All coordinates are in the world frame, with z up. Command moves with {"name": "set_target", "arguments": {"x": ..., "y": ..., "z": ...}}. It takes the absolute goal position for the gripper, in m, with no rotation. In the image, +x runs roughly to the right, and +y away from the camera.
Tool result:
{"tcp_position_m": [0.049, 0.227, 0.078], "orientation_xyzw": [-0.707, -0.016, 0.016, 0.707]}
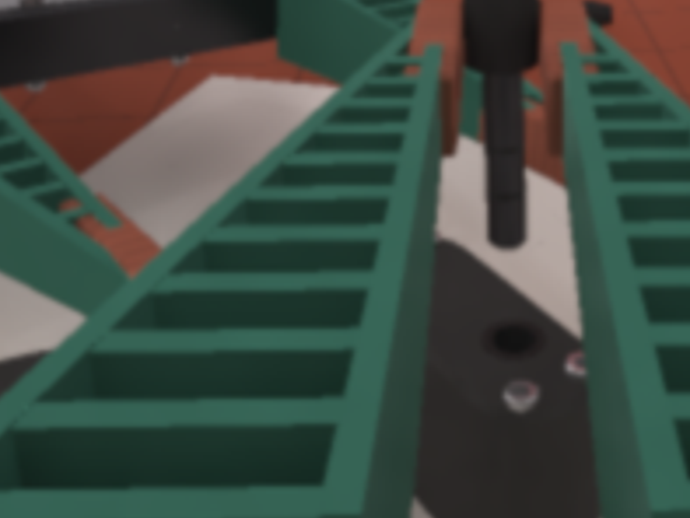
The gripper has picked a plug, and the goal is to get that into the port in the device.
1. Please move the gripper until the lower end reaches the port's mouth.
{"name": "set_target", "arguments": {"x": 0.050, "y": 0.219, "z": 0.066}}
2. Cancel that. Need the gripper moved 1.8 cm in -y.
{"name": "set_target", "arguments": {"x": 0.049, "y": 0.209, "z": 0.078}}
